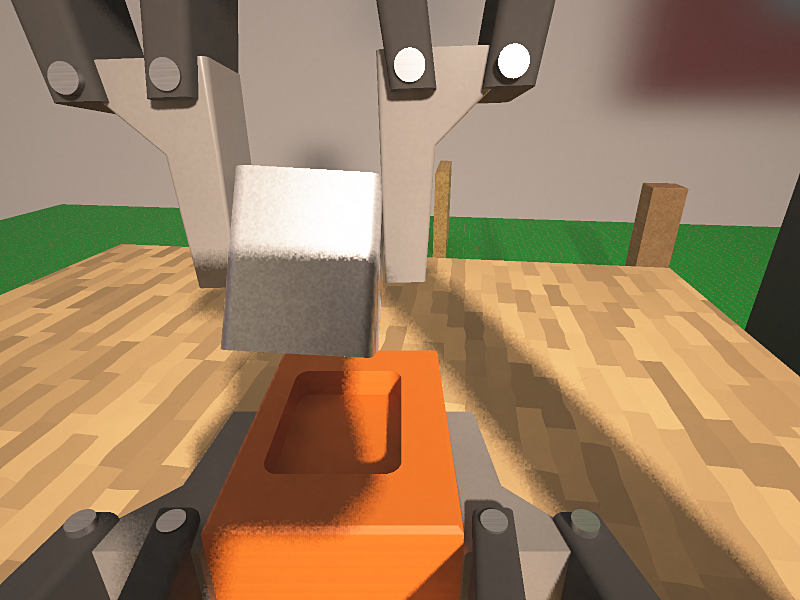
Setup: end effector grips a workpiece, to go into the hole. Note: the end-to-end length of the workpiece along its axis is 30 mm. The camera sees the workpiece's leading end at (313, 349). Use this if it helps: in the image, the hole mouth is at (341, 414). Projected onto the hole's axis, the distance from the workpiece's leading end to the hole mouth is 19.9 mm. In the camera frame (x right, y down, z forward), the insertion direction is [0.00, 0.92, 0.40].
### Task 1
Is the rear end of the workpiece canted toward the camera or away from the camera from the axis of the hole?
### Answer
Away
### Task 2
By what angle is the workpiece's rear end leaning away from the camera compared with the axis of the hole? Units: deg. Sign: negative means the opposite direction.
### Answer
27
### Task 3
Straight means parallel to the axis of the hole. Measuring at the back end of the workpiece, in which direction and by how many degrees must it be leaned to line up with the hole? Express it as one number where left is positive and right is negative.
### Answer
+8°
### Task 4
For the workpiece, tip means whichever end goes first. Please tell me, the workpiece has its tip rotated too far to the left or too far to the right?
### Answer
Too far to the left.
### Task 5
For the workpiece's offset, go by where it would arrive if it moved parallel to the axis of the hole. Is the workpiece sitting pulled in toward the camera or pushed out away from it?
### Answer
Pulled in toward the camera, 5 mm.
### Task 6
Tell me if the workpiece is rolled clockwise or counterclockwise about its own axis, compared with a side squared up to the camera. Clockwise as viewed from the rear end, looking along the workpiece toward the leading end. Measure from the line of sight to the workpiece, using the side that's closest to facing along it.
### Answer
Clockwise
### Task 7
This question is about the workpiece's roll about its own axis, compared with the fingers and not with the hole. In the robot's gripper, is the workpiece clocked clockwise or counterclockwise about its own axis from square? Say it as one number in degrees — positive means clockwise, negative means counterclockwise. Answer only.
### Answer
-2
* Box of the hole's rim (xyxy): [259, 370, 401, 474]
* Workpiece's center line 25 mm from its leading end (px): (321, 222)
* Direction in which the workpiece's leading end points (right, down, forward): [-0.06, 1.00, -0.07]
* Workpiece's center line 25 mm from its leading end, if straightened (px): (301, 222)
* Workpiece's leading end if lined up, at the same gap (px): (336, 335)
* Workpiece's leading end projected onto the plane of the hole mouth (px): (320, 432)
